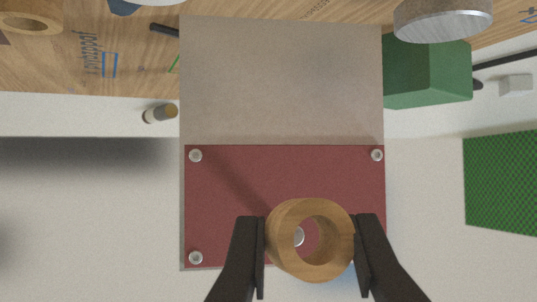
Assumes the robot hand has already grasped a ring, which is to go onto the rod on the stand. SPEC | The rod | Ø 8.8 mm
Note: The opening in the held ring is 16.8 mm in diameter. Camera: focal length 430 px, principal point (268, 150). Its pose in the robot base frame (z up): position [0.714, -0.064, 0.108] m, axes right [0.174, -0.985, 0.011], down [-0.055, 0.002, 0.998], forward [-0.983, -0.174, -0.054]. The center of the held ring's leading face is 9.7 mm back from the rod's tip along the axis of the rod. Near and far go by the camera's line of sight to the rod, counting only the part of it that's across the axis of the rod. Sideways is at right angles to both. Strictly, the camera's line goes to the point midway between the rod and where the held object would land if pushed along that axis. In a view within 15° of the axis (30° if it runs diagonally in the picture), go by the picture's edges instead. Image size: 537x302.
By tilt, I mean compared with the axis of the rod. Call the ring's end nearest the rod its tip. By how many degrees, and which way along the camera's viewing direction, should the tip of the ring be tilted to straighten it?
2° away from the camera
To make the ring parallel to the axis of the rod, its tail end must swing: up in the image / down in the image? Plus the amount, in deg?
down, 6°
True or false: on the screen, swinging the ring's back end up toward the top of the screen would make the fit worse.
True
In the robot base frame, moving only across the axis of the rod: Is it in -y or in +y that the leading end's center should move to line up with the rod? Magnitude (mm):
-y, 0.6 mm
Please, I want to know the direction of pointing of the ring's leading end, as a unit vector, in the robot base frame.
[-0.99, 0.09, 0.06]
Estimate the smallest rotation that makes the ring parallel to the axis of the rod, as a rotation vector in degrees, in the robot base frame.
[0, -4, 5]
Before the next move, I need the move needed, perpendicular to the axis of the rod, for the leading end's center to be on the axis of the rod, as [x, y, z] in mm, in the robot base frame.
[0.0, -0.6, 1.5]
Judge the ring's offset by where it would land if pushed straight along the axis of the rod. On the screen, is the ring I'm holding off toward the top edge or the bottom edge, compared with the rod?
top
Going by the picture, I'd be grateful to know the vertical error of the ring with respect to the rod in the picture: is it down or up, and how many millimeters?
Up, 1.0 mm
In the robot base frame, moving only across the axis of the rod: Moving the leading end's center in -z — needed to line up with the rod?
no
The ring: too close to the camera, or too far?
Too close
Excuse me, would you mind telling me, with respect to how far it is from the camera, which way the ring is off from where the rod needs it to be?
Too near the camera
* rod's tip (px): (294, 236)
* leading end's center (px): (298, 235)
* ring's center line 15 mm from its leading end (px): (312, 239)
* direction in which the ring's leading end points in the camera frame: [-0.26, 0.12, 0.96]
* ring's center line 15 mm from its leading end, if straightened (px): (309, 241)
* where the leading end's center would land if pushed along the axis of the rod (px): (292, 232)
